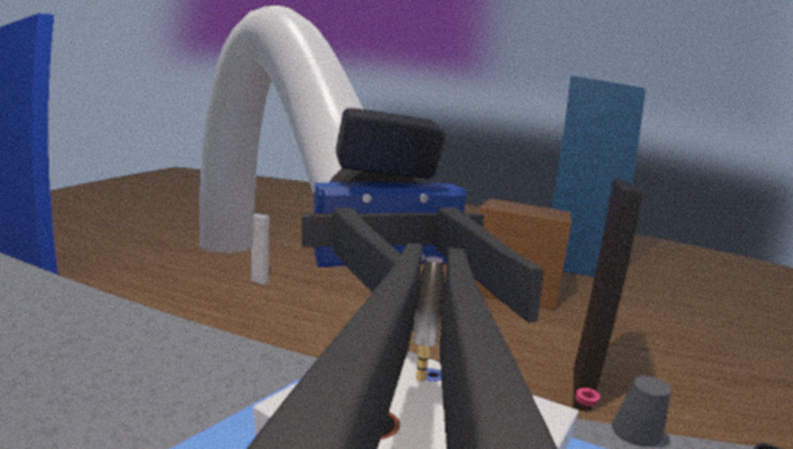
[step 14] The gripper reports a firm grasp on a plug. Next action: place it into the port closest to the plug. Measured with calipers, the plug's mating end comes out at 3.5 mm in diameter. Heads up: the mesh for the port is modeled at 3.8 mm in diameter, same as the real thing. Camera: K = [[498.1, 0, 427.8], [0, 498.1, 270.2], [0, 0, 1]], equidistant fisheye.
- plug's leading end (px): (420, 379)
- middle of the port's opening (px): (433, 374)
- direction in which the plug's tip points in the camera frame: [-0.10, 0.94, 0.33]
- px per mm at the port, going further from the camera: 1.5
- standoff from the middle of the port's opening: 0.0002 m
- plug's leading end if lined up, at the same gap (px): (433, 374)
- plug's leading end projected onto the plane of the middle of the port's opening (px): (420, 379)
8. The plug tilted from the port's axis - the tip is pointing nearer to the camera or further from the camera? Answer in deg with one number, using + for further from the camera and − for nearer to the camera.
1
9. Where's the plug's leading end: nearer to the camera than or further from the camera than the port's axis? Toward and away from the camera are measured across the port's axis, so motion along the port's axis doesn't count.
nearer
